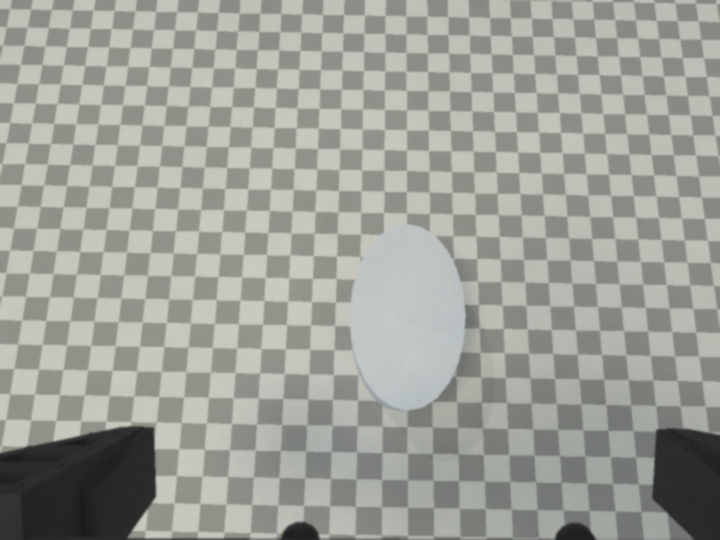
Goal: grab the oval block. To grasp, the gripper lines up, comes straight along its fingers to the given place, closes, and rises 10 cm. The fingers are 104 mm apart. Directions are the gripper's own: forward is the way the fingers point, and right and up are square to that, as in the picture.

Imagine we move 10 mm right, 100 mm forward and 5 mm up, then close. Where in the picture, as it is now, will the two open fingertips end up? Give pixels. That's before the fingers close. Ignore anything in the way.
(273, 335) and (546, 337)

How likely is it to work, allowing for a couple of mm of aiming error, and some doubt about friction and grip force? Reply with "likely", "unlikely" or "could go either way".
unlikely
